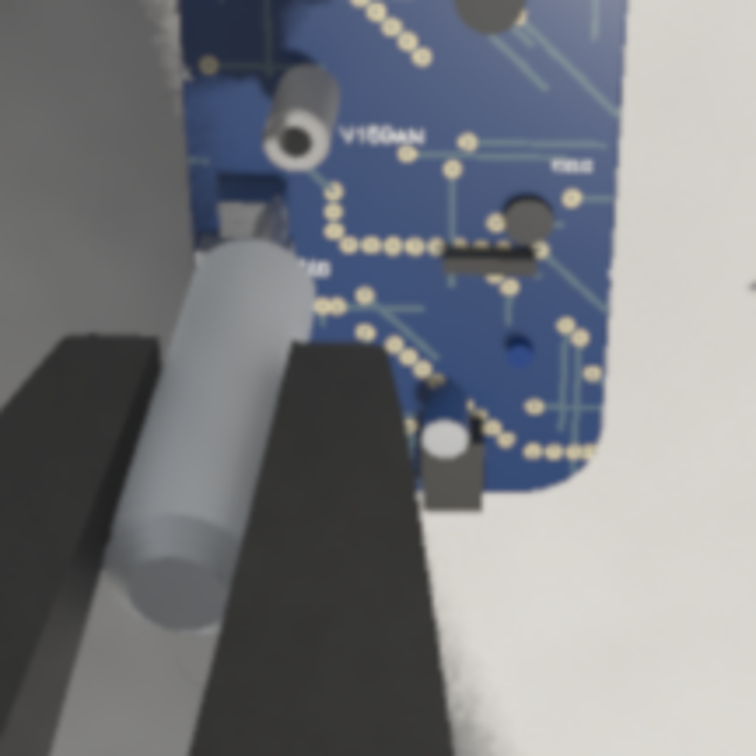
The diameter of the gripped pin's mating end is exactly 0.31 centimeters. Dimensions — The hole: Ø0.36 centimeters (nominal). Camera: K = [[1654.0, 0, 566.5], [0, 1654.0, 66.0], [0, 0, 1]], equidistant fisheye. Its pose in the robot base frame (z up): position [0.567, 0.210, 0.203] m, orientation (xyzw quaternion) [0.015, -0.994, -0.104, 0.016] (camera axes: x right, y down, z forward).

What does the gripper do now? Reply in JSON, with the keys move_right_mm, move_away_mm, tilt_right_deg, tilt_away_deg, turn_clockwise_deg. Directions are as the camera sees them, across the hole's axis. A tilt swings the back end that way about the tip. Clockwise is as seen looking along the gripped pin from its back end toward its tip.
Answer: {"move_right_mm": -0.1, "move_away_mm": -0.2, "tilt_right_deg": 0, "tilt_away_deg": 0, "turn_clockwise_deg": 0}
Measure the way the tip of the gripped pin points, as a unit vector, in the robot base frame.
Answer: [0.01, -0.19, -0.98]
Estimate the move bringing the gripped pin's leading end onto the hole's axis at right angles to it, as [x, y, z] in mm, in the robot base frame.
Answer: [0.0, -0.2, 0.0]
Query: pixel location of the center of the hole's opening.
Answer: [294, 142]
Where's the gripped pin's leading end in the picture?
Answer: [279, 198]
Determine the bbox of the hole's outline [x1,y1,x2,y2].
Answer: [277, 126, 312, 158]
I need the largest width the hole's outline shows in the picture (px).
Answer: 36 px
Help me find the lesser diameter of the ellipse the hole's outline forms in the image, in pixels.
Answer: 32 px
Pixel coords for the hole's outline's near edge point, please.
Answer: [299, 126]
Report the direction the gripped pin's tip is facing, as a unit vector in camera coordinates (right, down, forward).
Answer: [-0.03, -0.39, 0.92]
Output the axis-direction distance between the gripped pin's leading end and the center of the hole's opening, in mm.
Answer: 11.7 mm
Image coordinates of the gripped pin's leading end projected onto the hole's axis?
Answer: [279, 196]
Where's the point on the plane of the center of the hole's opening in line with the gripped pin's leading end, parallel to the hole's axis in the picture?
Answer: [295, 143]
